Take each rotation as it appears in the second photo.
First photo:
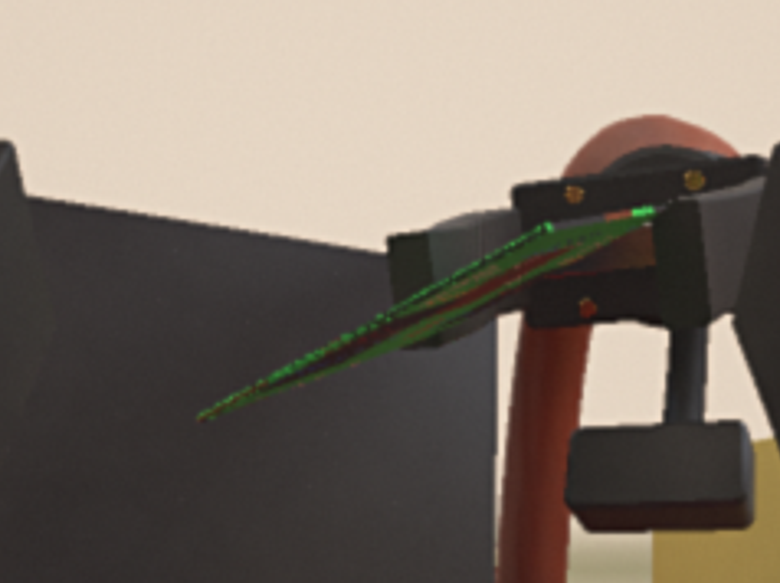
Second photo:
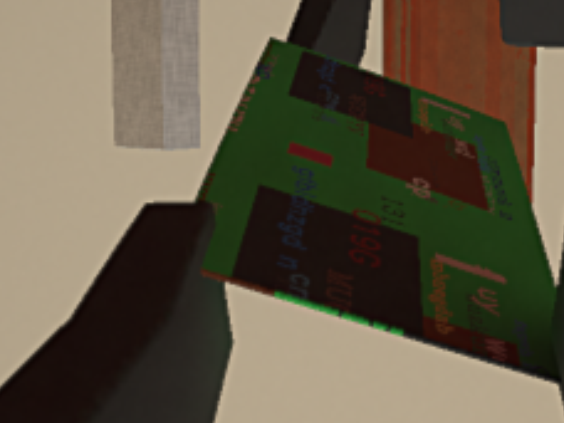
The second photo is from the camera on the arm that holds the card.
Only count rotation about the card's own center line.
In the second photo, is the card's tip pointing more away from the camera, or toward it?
Away
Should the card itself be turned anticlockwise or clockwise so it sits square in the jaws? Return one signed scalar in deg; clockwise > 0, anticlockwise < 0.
-21
